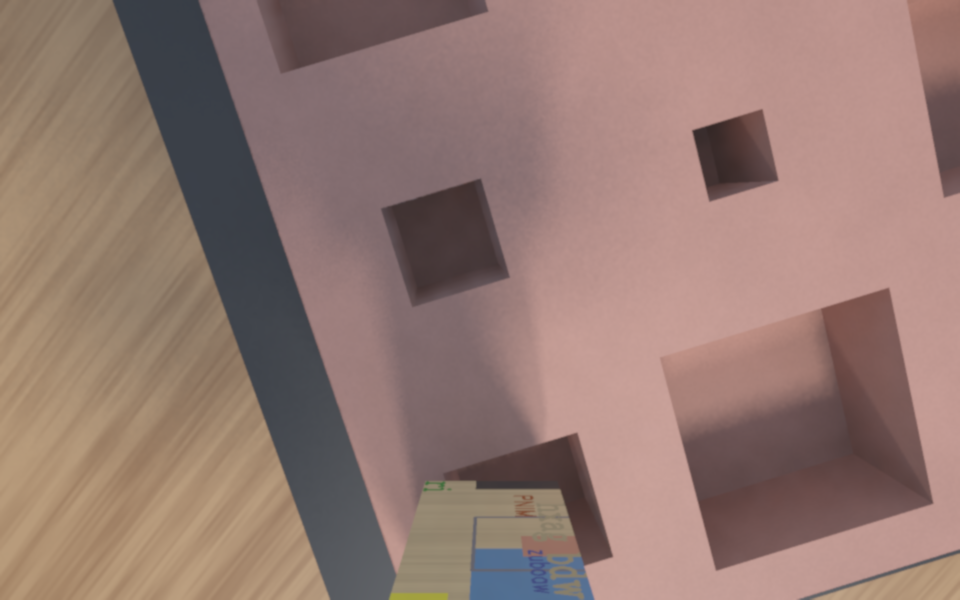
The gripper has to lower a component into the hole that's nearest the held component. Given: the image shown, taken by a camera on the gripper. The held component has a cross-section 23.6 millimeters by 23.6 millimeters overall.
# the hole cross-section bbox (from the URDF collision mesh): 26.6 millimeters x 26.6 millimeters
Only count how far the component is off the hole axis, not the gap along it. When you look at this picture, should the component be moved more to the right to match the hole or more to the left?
right
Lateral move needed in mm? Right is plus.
8 mm
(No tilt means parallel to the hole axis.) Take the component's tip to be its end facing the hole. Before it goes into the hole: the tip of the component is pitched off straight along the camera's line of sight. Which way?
Away from the lens
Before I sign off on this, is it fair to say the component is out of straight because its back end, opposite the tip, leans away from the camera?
No
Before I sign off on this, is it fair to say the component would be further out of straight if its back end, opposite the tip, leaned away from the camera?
No
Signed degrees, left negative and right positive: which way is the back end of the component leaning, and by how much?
-3°
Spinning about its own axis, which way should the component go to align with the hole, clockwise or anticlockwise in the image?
It should go anticlockwise.
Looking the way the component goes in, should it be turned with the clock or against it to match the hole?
Against it
